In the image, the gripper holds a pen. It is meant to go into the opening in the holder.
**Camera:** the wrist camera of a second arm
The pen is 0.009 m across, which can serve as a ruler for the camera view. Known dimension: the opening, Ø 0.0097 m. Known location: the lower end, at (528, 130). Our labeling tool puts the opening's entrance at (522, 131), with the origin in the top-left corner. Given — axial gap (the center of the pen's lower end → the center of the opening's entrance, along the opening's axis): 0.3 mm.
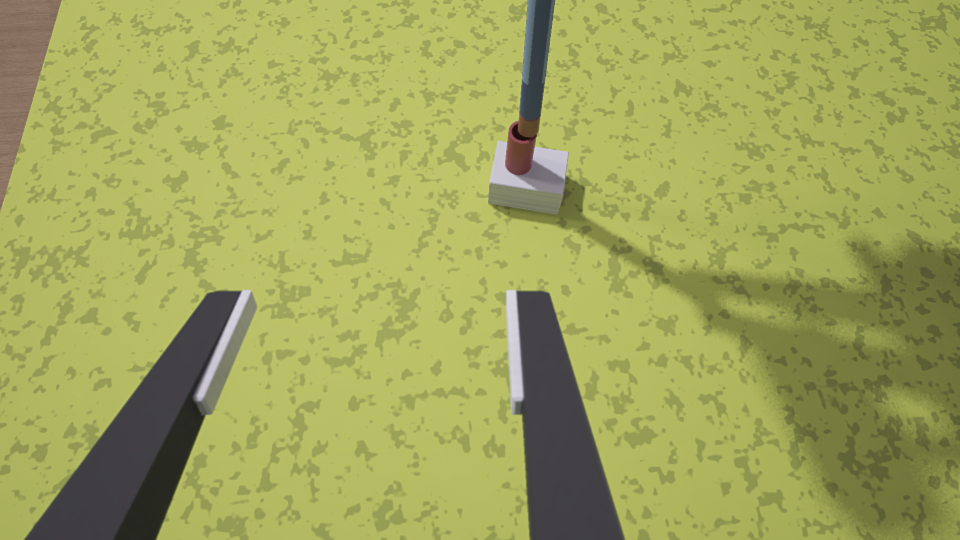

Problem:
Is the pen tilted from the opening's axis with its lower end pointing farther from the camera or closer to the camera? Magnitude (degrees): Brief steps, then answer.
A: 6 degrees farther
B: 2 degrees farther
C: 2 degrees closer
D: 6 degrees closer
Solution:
Lower end at (528, 130)
50 mm back along its center line: (538, 34)
If it were straight, that would be at (542, 37)
The difference has a component of 3.1 px farther from the camera
At about 2.11 px/mm, that's 3.1 / 2.11 = 1.5 mm
Its rear end leans asin(1.5 / 50) = 2° that way, so its lower end points closer to the camera
Answer: C
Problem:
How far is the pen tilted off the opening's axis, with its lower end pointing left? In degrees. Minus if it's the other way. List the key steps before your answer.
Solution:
Lower end at (528, 130)
50 mm back along its center line: (538, 34)
If it were straight, that would be at (542, 37)
The difference has a component of 5.4 px left
At about 2.89 px/mm, that's 5.4 / 2.89 = 1.9 mm
Its rear end leans asin(1.9 / 50) = 2° that way, so its lower end points right
Answer: -2
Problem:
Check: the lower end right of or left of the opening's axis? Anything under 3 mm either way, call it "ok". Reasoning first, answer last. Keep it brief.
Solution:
Lower end at (528, 130), opening at (522, 131)
Gap along the axis ≈ 0.3 mm
Pushed straight in, it lands at (528, 130)
Its miss has a component of 5.2 px right
Scale that way ≈ 2.35 px/mm
Offset = 5.2 / 2.35 = 2.2 mm
Answer: ok
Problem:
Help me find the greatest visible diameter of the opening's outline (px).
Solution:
23
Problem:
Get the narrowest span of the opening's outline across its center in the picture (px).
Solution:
18
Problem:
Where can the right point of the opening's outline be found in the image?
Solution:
(534, 133)
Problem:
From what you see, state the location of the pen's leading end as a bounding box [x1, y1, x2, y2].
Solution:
[520, 124, 536, 136]
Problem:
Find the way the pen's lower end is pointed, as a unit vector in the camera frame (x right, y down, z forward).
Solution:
[0.01, 0.45, 0.89]
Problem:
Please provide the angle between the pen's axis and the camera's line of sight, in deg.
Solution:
41
